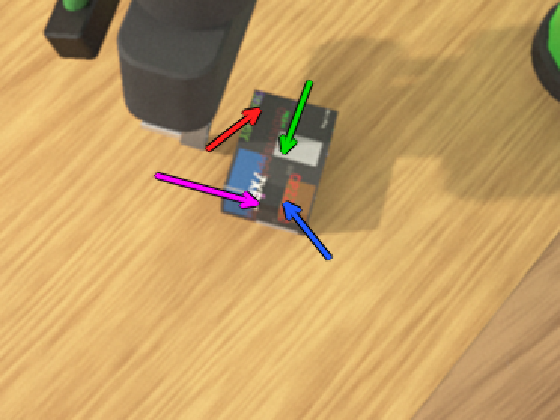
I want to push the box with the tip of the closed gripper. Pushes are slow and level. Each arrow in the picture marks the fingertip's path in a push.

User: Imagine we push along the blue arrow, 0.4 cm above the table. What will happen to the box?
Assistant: It slides, and turns clockwise by about 20° (seen from above).
